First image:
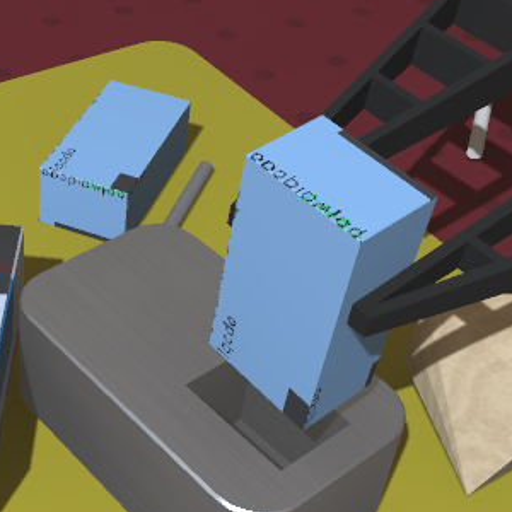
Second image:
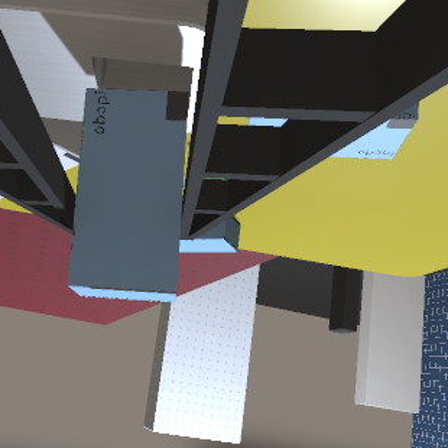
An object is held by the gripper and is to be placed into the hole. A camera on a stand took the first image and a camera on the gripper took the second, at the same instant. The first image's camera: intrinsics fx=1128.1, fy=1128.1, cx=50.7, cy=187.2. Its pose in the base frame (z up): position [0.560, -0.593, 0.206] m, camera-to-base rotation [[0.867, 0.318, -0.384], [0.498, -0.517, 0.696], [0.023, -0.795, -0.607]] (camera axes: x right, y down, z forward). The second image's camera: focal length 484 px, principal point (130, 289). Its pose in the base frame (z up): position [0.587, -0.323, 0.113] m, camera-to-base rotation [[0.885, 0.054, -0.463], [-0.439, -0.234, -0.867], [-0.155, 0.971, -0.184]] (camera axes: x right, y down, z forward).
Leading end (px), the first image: (288, 364)
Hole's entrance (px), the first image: (266, 403)
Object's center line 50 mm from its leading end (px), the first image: (338, 182)
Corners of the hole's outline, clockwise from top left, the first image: (185, 385), (254, 344), (351, 423), (281, 471)
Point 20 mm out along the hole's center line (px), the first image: (281, 334)
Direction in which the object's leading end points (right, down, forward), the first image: [-0.03, 0.73, 0.68]
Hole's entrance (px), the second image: (143, 85)
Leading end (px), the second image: (138, 108)
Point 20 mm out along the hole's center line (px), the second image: (132, 149)
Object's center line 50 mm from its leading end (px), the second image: (125, 287)
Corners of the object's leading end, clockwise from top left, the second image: (86, 87), (189, 91), (185, 127), (95, 123)
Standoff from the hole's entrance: 9.8 mm
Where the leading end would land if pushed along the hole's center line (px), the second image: (144, 77)
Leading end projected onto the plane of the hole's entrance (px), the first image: (281, 397)

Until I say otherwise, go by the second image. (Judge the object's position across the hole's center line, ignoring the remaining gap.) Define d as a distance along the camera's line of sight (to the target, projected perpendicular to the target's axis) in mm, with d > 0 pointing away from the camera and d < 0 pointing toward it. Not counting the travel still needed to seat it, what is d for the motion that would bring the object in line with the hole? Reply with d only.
3.8

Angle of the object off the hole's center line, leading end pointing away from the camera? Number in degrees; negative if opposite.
-2

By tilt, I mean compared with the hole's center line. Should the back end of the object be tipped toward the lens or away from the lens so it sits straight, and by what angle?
Toward the lens, 2°

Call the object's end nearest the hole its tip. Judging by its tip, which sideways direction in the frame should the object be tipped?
Right

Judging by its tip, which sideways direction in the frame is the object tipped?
Left

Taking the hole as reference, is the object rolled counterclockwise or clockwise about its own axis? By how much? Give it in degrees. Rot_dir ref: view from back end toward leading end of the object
0°

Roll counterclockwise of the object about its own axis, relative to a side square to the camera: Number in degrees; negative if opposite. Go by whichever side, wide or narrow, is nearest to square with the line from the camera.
5

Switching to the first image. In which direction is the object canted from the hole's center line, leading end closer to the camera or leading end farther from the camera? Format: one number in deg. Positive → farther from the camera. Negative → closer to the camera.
5
